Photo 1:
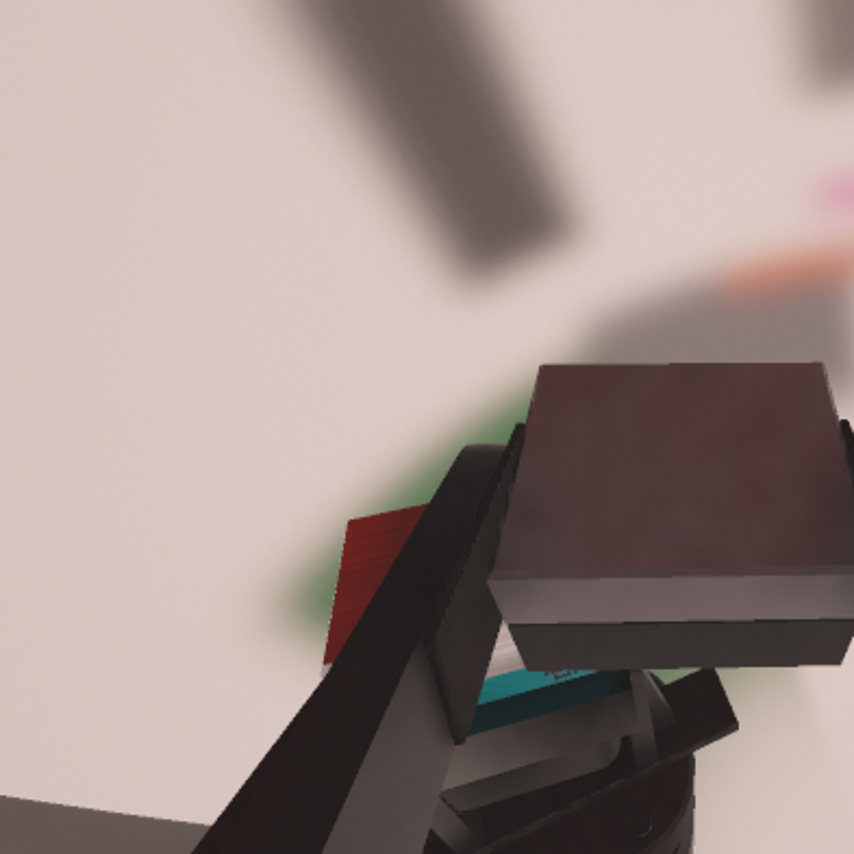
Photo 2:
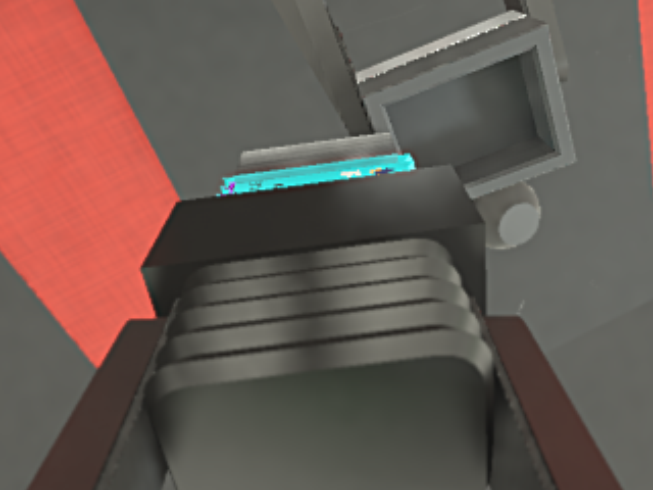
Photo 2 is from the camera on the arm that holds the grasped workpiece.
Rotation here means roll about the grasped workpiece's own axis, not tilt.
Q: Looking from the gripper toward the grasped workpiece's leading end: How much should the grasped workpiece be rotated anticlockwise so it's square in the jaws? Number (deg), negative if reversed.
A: -8
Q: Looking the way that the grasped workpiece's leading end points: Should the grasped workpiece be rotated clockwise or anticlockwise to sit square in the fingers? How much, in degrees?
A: Clockwise, 8°
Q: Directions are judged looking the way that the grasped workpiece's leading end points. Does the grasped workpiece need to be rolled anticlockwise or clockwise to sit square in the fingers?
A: Clockwise
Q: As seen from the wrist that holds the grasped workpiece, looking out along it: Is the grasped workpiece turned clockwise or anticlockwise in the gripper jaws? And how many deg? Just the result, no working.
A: Anticlockwise, 8°
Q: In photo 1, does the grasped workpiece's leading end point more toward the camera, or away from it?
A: Toward
